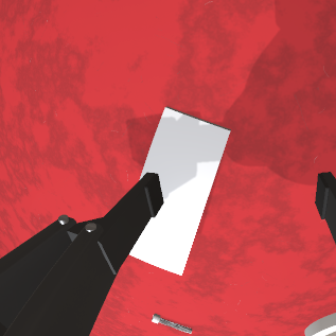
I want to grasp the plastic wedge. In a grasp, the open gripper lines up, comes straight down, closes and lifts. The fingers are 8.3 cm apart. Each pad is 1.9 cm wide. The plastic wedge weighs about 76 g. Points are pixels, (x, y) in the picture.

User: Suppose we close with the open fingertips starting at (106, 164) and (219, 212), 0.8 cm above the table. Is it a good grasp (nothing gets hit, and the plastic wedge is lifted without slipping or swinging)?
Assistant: Yes.
